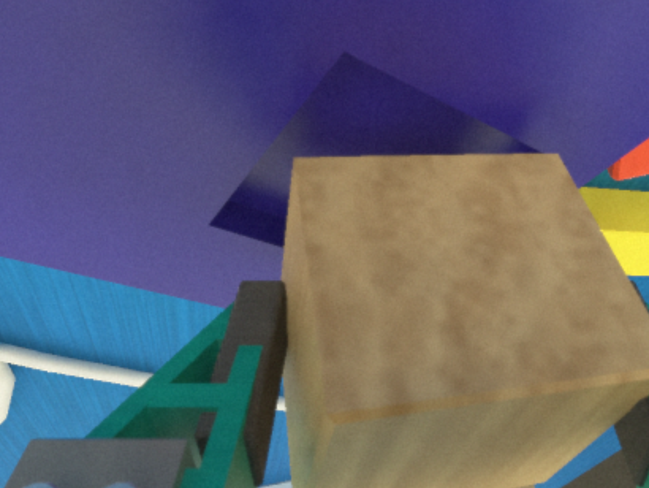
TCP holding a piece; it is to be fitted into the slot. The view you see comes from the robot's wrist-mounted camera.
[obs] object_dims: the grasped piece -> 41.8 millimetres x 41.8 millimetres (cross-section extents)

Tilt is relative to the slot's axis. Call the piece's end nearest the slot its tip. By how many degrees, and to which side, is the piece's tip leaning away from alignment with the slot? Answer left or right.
7 degrees, left
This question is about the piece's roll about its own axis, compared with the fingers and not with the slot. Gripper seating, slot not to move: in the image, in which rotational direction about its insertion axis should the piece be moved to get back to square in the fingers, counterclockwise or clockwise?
Counterclockwise
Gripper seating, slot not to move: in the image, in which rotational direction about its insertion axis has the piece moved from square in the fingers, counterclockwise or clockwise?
Clockwise
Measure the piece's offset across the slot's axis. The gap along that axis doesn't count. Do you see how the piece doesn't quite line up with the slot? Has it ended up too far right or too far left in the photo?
It's ended up too far right.
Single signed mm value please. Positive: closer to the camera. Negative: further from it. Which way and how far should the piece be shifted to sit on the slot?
2.2
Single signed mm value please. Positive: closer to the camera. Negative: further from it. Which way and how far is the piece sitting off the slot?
-2.2
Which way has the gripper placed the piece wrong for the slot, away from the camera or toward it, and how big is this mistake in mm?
Away from the camera, 2.2 mm.
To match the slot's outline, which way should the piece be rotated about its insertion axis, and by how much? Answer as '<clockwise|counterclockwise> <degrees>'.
clockwise 25
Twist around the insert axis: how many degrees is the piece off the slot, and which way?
25°, counterclockwise
